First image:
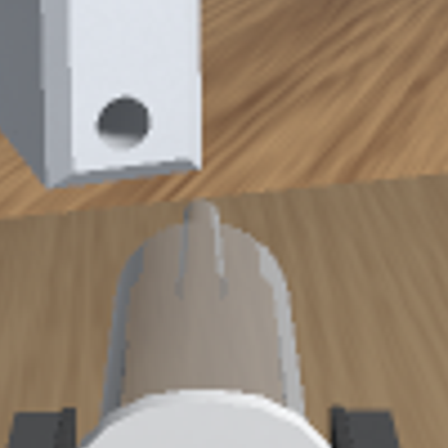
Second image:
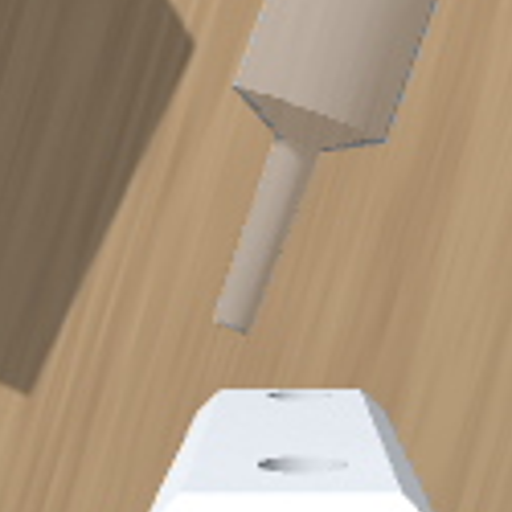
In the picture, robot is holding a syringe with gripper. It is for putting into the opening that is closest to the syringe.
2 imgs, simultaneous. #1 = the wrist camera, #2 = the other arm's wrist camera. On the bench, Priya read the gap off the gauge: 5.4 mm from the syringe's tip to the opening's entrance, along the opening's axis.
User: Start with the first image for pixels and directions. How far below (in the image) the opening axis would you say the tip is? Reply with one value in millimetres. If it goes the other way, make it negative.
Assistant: +9

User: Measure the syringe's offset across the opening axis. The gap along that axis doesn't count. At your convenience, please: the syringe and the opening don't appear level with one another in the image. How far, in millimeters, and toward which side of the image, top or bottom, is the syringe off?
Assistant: Toward the bottom, 9 mm

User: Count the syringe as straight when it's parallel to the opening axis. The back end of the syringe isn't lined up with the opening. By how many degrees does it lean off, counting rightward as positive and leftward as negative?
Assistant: -20°
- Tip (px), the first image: (201, 216)
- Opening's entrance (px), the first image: (123, 123)
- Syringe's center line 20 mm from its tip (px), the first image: (201, 294)
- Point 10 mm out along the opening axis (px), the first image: (153, 152)
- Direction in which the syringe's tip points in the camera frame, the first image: [0.01, -0.19, 0.98]
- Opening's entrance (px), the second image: (299, 395)
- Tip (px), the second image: (230, 326)
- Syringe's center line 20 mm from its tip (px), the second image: (301, 133)
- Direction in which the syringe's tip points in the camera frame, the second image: [-0.35, 0.94, -0.03]
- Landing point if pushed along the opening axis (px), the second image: (230, 383)
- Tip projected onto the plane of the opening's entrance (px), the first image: (183, 198)
